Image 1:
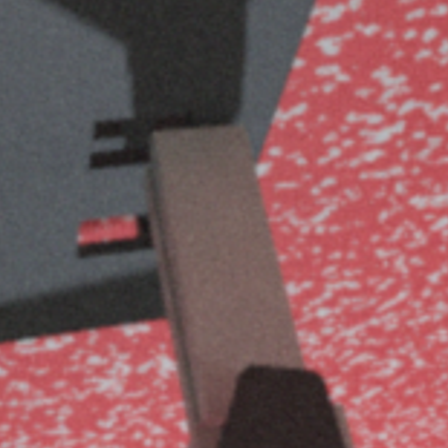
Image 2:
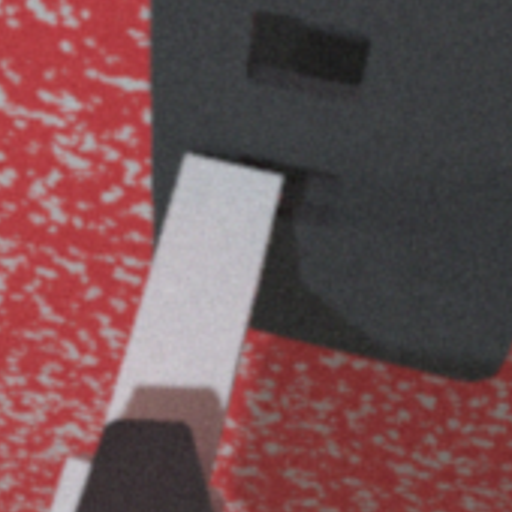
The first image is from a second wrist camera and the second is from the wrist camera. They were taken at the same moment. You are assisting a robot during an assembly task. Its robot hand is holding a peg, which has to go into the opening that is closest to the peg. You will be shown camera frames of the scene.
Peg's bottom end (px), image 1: [192, 153]
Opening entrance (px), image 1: [140, 141]
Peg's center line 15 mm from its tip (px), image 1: [222, 292]
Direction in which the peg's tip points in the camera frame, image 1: [-0.25, -0.78, 0.57]
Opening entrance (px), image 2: [286, 192]
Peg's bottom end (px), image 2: [231, 189]
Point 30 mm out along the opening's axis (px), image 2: [206, 505]
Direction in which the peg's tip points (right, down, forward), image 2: [0.24, -0.80, 0.55]
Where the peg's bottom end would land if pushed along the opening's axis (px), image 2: [235, 175]
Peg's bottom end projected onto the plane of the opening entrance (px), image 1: [190, 140]
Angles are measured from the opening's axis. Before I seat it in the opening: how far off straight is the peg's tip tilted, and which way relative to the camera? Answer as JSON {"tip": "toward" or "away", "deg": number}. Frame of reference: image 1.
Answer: {"tip": "away", "deg": 3}
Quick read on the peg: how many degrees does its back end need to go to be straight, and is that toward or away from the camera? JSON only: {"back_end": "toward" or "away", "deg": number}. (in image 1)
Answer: {"back_end": "away", "deg": 3}
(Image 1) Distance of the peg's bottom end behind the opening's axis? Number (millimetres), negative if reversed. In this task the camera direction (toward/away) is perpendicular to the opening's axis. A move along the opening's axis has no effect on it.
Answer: 1.8
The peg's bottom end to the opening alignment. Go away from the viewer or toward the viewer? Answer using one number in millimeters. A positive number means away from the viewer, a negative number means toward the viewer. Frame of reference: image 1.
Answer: -1.8
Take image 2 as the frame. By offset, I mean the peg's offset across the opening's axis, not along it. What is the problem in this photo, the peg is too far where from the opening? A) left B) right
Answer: A
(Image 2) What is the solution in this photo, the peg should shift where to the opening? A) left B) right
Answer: B
